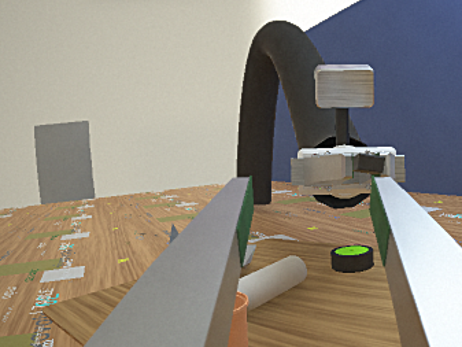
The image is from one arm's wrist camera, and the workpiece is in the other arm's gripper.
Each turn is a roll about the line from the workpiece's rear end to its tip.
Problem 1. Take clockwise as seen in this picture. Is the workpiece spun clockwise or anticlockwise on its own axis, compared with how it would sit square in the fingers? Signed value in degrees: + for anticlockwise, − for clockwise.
-10
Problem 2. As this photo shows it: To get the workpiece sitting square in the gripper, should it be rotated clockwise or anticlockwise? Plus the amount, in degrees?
anticlockwise, 10°
